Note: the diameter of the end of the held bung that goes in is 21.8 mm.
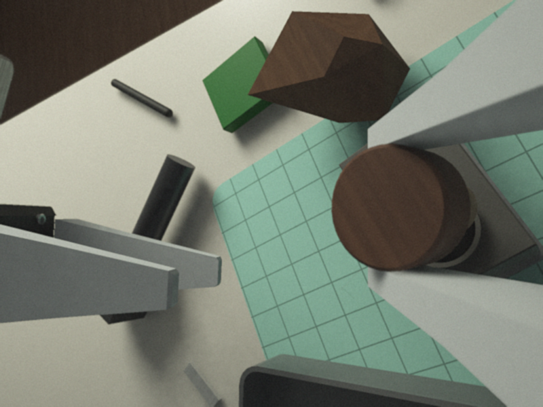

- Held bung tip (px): (448, 207)
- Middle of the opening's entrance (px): (438, 228)
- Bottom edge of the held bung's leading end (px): (451, 235)
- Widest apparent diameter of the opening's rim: 71 px
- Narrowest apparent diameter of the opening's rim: 67 px
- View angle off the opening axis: 13.0°
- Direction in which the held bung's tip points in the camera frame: [0.67, 0.00, 0.74]
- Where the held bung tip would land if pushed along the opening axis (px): (455, 212)
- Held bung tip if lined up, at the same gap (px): (430, 225)
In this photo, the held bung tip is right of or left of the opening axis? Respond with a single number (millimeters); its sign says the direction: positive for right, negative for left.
+5.5
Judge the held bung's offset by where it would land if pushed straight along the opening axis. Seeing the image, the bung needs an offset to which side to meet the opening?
The left
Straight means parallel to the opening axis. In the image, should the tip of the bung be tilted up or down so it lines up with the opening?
down
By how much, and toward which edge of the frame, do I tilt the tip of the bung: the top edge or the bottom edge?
7.2° toward the bottom edge
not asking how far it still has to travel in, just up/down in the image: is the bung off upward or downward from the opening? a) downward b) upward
b
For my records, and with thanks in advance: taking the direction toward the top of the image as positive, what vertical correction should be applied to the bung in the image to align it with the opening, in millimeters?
-5.0 mm
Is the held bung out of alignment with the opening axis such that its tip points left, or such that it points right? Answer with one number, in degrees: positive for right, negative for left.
+9.9
